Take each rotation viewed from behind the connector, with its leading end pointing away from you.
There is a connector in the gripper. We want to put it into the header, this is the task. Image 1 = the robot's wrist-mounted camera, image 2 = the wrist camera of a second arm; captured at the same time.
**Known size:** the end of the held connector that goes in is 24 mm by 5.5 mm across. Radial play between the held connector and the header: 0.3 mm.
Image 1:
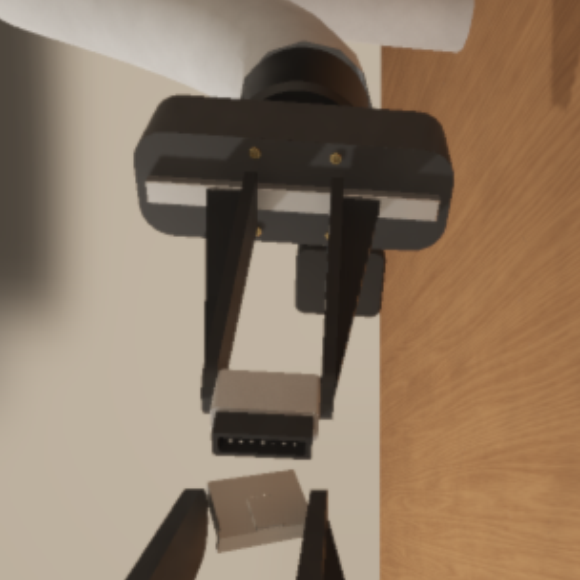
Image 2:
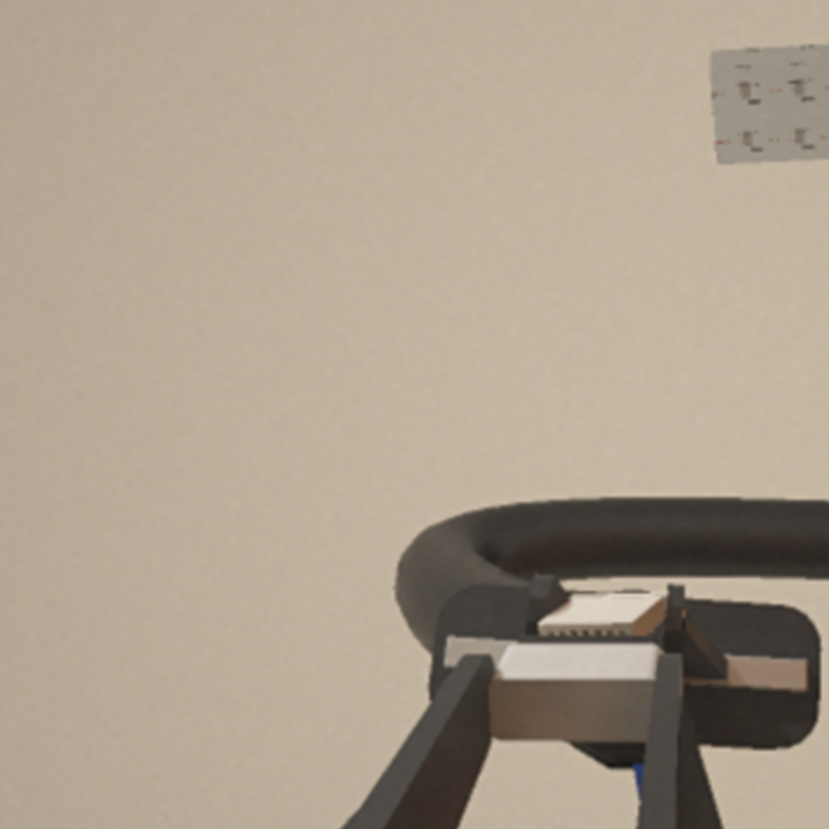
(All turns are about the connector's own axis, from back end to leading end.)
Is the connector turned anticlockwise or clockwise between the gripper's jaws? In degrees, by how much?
14° clockwise
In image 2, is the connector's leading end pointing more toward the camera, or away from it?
toward
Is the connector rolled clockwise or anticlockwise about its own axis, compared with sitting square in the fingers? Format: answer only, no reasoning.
clockwise
